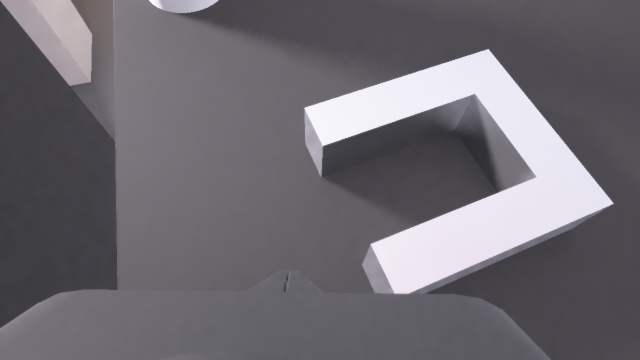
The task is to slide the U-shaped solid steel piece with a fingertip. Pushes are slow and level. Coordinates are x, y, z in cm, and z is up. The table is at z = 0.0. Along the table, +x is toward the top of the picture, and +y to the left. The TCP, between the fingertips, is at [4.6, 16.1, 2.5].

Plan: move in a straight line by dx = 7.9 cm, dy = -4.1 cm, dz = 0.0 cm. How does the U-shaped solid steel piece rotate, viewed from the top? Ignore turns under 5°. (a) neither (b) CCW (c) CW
c

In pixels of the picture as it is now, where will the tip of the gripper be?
[376, 117]

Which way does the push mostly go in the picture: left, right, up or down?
up

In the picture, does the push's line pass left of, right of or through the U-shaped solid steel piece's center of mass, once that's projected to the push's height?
Left of it

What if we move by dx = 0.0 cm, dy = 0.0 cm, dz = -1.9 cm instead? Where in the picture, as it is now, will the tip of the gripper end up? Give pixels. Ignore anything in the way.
[291, 287]

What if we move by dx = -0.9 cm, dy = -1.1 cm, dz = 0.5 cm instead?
[317, 297]
